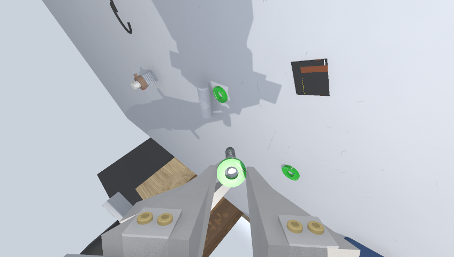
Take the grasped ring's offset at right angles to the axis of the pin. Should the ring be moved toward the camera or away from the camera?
away from the camera
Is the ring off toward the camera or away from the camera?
toward the camera
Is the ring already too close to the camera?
Yes
